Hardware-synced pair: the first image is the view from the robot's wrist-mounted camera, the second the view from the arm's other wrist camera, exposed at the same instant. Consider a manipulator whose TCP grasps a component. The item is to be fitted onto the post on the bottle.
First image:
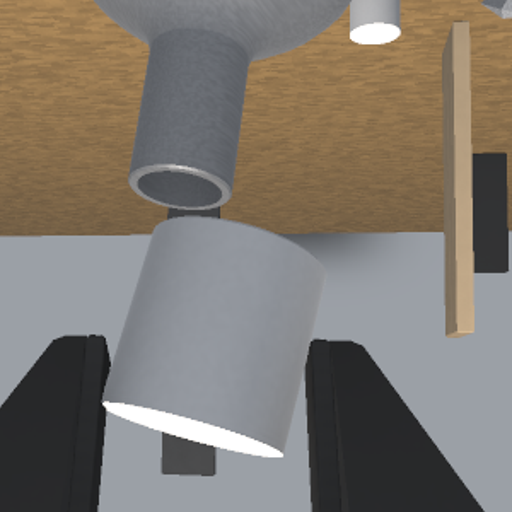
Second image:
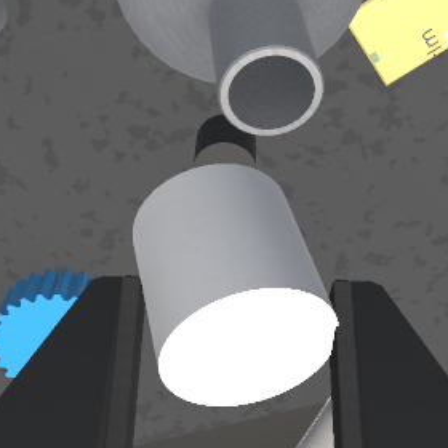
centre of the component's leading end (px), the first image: (239, 254)
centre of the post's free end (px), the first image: (179, 189)
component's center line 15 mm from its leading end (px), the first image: (199, 399)
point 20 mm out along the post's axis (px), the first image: (154, 359)
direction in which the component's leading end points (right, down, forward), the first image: [0.27, -0.93, 0.26]
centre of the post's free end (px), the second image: (271, 94)
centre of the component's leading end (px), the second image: (210, 224)
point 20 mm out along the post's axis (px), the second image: (298, 214)
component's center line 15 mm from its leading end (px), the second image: (242, 327)
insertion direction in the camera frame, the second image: [-0.09, -0.70, 0.71]
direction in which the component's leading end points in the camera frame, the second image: [-0.23, -0.69, 0.69]
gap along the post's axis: 10 mm
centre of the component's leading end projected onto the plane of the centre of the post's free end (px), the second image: (204, 166)
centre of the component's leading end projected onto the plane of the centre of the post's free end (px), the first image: (251, 159)
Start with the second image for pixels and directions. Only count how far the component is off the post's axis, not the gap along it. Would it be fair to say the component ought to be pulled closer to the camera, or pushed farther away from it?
pulled
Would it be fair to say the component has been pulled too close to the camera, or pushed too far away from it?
pushed
